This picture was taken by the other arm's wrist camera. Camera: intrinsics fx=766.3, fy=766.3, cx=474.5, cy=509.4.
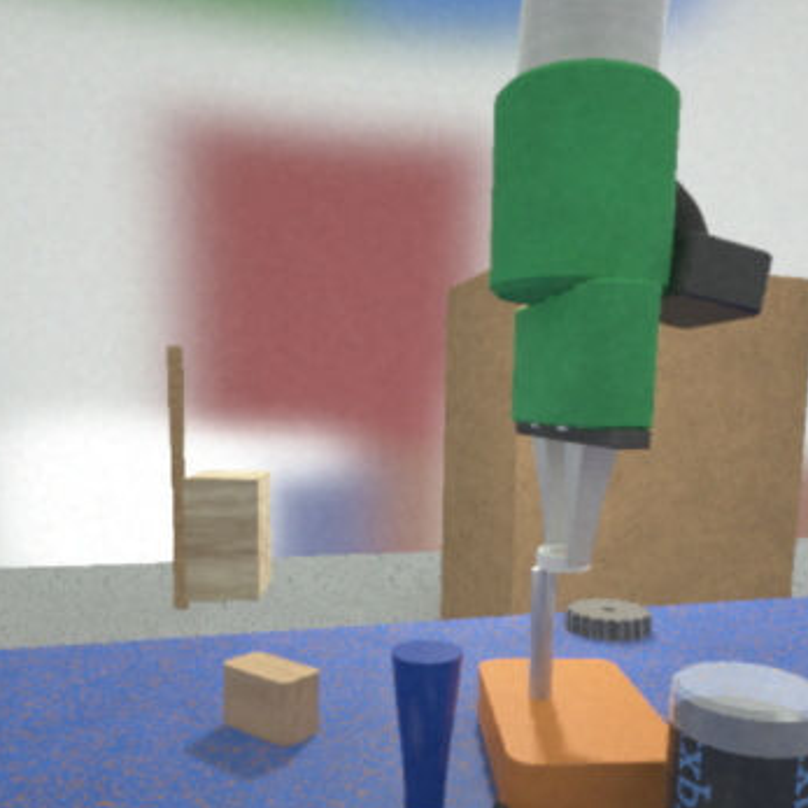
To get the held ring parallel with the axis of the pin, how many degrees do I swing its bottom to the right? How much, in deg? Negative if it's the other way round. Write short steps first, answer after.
Bottom at (563, 565)
10 mm back along its center line: (564, 541)
If it were straight, that would be at (564, 541)
The difference has a component of 0.4 px to the right
At about 2.52 px/mm, that's 0.4 / 2.52 = 0.2 mm
Its top leans asin(0.2 / 10) = 1° that way, so its bottom points to the left
So: 1
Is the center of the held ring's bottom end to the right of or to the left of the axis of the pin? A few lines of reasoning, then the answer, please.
Bottom at (563, 565), pin at (544, 569)
Gap along the axis ≈ 1.9 mm
Pushed straight on, it lands at (562, 570)
Its miss has a component of 18.3 px to the right
Scale that way ≈ 2.5 px/mm
Offset = 18.3 / 2.5 = 7.3 mm
So: right
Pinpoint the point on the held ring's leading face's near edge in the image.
(563, 573)
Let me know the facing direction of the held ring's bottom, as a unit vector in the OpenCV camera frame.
[-0.03, 0.97, 0.23]
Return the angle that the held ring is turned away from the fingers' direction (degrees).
5
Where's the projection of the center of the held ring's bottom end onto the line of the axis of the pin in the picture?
(544, 564)
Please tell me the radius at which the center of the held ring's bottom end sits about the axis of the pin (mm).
7.3
